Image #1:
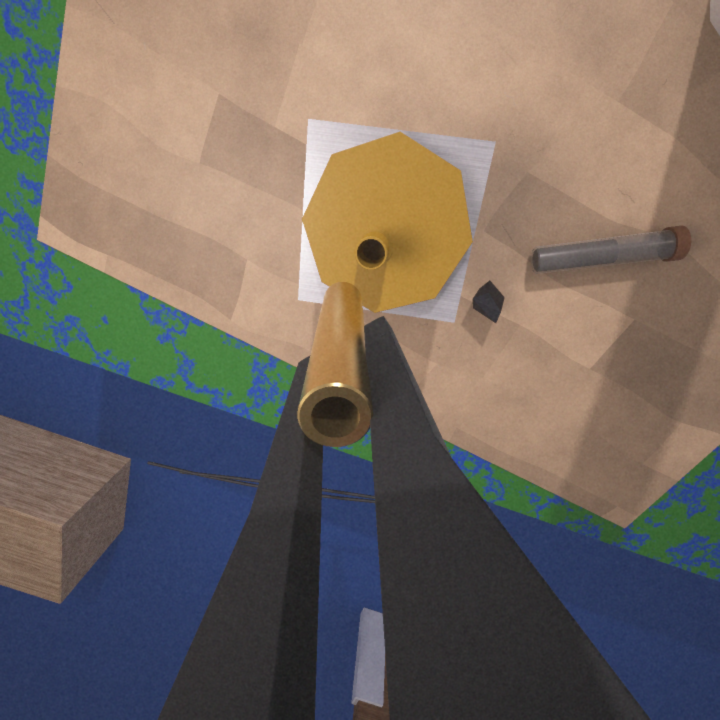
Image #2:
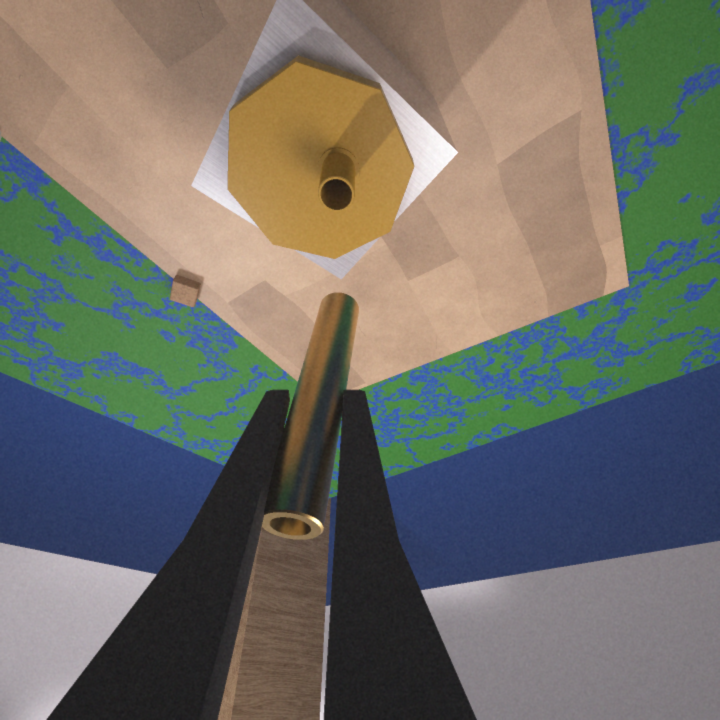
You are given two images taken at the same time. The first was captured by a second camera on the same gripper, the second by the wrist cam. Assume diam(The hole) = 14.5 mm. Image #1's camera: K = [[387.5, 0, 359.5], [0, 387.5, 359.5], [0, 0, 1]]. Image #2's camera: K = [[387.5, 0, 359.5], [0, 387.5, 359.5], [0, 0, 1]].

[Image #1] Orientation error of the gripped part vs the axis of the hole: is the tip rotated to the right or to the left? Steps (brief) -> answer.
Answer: Tip at (342,300)
50 mm back along its center line: (338,366)
If it were straight, that would be at (308,361)
The difference has a component of 29.8 px to the right
At about 4.73 px/mm, that's 29.8 / 4.73 = 6.3 mm
Its back end leans asin(6.3 / 50) = 7° that way, so its tip points to the left
Final answer: Left

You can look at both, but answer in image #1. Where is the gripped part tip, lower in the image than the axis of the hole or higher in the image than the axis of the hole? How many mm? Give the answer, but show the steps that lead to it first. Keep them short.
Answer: Tip at (342,300), hole at (370,253)
Gap along the axis ≈ 81.2 mm
Pushed straight in, it lands at (365,261)
Its miss has a component of 7.6 px toward the bottom of the picture
Scale that way ≈ 1.98 px/mm
Offset = 7.6 / 1.98 = 3.8 mm
Final answer: 3.8 mm lower

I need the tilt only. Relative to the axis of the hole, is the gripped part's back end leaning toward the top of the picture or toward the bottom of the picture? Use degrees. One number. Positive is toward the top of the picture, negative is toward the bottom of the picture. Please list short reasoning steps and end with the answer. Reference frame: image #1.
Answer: Tip at (342,300)
50 mm back along its center line: (338,366)
If it were straight, that would be at (308,361)
The difference has a component of 5.0 px toward the bottom of the picture
At about 4.39 px/mm, that's 5.0 / 4.39 = 1.1 mm
Its back end leans asin(1.1 / 50) = 1° that way, so its tip points toward the top of the picture
Final answer: -1

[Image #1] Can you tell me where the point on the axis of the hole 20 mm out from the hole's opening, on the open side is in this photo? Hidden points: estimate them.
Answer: (367,259)

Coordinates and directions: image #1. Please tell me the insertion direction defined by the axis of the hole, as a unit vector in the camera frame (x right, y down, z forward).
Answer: [0.10, -0.39, 0.91]

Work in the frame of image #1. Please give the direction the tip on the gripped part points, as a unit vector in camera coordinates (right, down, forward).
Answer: [-0.02, -0.42, 0.91]

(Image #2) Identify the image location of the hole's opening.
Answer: (336,194)

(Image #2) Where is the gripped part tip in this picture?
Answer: (339,308)

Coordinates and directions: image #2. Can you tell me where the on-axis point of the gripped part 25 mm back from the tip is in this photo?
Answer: (327,363)

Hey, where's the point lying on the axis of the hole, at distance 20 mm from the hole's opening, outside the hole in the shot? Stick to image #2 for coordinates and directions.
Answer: (334,216)

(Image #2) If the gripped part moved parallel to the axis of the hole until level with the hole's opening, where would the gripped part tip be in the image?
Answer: (345,191)

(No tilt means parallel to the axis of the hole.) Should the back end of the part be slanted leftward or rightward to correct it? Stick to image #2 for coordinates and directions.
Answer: It should be slanted rightward.

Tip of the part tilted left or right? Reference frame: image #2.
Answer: Right
